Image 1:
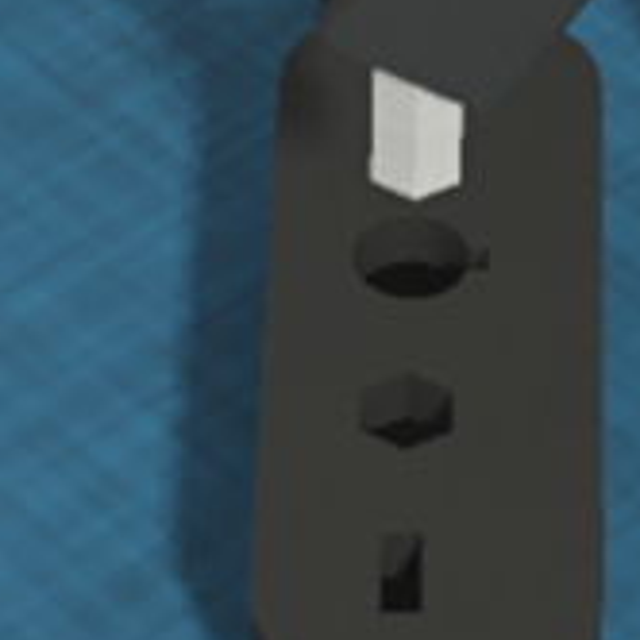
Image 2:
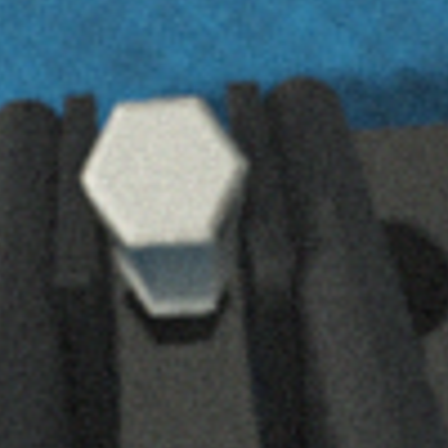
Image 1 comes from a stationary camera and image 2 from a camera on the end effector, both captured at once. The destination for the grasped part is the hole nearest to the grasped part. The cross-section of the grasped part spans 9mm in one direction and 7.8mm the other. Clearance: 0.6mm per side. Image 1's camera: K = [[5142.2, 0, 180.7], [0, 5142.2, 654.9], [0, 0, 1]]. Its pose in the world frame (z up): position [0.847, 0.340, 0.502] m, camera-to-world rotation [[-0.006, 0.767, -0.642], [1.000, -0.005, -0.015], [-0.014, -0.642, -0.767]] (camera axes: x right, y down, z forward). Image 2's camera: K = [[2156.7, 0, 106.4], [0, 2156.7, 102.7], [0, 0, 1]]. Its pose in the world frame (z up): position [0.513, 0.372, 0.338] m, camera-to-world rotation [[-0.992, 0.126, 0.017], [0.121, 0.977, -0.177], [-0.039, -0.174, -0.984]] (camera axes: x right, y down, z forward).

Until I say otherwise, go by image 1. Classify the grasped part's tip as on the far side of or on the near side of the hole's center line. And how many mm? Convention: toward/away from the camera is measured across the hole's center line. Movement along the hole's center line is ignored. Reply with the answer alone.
far side, 0.2 mm

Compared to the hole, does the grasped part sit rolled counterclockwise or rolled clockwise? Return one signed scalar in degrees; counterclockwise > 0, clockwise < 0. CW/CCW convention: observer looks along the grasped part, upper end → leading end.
0

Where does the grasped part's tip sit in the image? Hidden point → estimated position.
(415, 167)

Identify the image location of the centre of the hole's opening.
(406, 410)

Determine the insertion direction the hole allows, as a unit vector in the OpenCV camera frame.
[0.01, 0.64, 0.77]

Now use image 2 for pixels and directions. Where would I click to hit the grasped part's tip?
(179, 262)

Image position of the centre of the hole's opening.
(179, 295)

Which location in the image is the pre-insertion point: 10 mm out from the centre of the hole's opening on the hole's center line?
(178, 286)

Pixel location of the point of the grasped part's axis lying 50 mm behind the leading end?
(164, 171)

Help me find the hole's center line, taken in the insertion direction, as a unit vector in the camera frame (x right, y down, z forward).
[0.04, 0.17, 0.98]

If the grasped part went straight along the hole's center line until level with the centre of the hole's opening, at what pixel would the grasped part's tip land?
(181, 298)

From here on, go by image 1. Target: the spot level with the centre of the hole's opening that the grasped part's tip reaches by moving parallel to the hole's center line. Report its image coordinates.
(408, 409)
